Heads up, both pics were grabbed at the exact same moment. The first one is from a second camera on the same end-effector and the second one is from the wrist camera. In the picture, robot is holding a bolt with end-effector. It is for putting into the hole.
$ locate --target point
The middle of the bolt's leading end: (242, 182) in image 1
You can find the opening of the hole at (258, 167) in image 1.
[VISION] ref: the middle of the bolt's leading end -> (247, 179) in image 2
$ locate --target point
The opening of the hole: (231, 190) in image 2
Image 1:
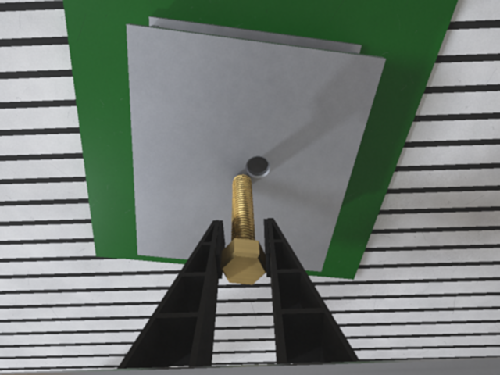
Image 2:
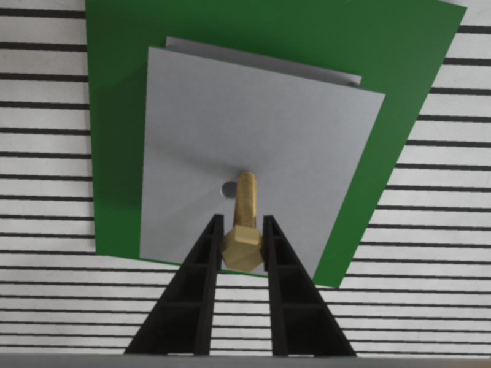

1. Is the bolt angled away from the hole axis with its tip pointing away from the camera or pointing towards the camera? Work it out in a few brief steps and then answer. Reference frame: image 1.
If it were straight, the bolt would be seen about 29° from end-on
It's seen about 31° from end-on
Its rear end leans 31 - 29 = 2° away from the camera, so its tip points towards the camera
=> Towards
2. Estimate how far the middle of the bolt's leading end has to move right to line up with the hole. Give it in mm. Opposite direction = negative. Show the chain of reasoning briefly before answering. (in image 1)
Tip at (242, 182), hole at (258, 167)
Gap along the axis ≈ 1.2 mm
Pushed straight in, it lands at (242, 181)
Its miss has a component of 15.9 px left
Scale that way ≈ 1.95 px/mm
Offset = 15.9 / 1.95 = 8.2 mm
=> +8.2
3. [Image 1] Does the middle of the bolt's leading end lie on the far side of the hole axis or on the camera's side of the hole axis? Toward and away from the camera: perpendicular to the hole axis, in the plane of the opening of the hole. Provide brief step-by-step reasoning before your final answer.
Image 1: tip at (242, 182), hole at (258, 167)
Image 2: tip at (247, 179), hole at (231, 190)
Let g be the gap along the axis, d the offset away from image 1's camera, and s the offset to the right in image 1
s ≈ -8.2 mm
In image 1 it looks 7.4 mm out along the axis: 0.45 g + 0.89 d + 0.05 s = 7.4
In image 2 it looks -6.5 mm out along the axis: 0.52 g - 0.85 d + 0.03 s = -6.5
Solving: g = 1.3 mm, d = 8.1 mm
=> Far side
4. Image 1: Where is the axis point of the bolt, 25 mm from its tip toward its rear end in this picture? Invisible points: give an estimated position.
(242, 210)
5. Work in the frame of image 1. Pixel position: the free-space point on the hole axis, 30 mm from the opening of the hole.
(259, 198)
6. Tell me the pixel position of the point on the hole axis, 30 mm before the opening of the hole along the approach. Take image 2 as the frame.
(228, 223)
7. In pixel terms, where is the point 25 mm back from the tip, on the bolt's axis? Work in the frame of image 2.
(245, 204)
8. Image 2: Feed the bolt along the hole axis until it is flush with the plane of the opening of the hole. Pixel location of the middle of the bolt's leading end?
(247, 178)
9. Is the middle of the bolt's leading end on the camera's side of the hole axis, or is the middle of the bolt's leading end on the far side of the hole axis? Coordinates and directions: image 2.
Camera's side
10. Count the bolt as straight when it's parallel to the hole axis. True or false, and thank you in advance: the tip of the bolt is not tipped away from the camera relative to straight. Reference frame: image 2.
False
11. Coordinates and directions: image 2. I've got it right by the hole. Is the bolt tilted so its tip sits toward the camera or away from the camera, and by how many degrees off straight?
Tip away from the camera, 2°
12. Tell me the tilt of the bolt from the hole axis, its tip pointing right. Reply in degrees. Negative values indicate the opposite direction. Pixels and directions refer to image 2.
+1
